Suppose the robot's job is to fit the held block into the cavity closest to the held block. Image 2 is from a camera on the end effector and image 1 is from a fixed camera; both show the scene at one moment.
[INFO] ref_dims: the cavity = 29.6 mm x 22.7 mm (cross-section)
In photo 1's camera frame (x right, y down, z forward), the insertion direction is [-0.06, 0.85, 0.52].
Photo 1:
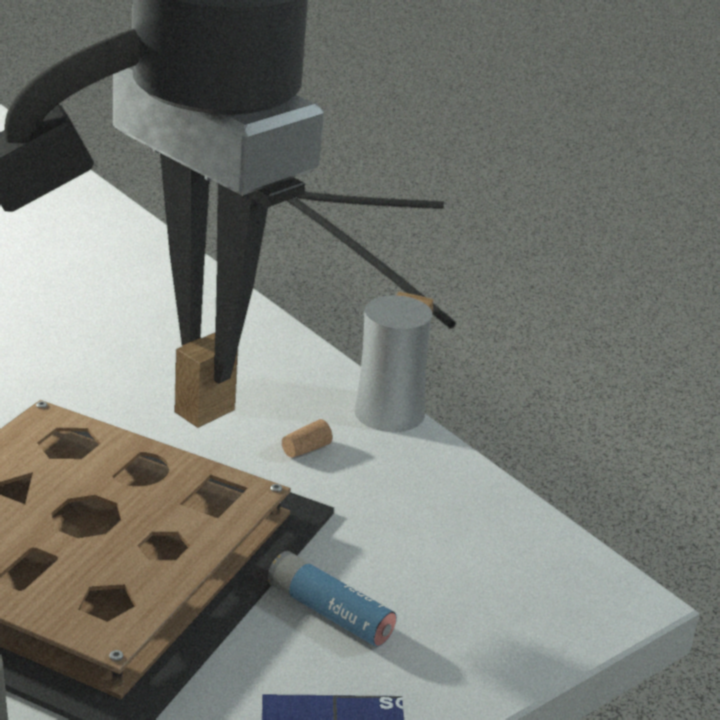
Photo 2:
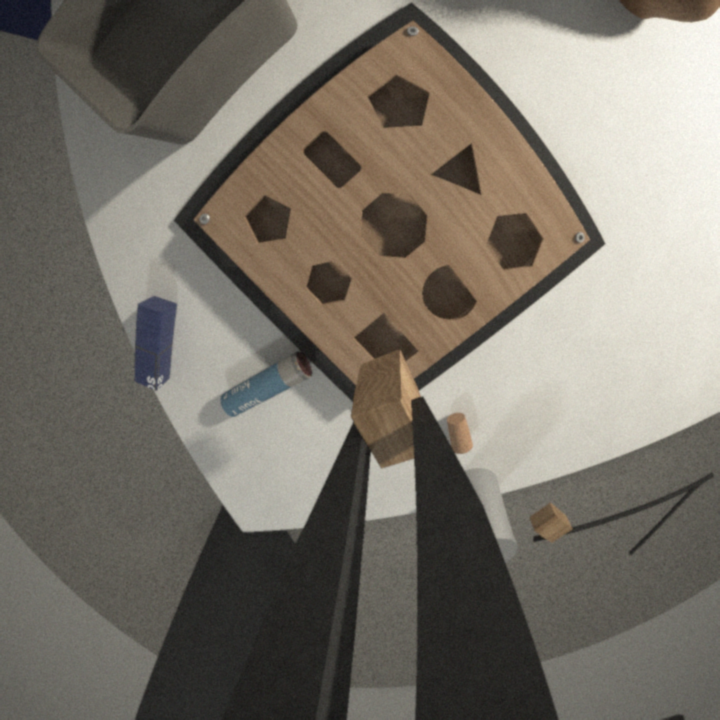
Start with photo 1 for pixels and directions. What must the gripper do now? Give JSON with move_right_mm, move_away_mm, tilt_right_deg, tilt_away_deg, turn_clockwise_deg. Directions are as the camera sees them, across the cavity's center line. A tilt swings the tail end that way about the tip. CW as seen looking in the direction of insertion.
{"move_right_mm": 4.8, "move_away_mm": -0.3, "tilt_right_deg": -2, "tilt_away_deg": 1, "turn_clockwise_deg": -17}
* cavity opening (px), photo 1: [214, 496]
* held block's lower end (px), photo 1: [204, 412]
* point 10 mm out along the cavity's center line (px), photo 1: [214, 480]
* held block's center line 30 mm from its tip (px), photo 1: [206, 360]
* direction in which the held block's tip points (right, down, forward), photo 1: [-0.09, 0.84, 0.53]
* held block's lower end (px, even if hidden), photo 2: [391, 381]
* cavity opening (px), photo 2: [386, 344]
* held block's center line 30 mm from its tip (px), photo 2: [390, 424]
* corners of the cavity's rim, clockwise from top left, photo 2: [352, 338], [384, 312], [418, 351], [387, 375]
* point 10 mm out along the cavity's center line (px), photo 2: [386, 352]
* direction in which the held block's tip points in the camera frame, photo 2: [0.09, -0.44, 0.90]
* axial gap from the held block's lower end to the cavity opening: 50.9 mm
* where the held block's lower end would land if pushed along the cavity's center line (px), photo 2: [389, 337]
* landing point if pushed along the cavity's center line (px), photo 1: [204, 495]
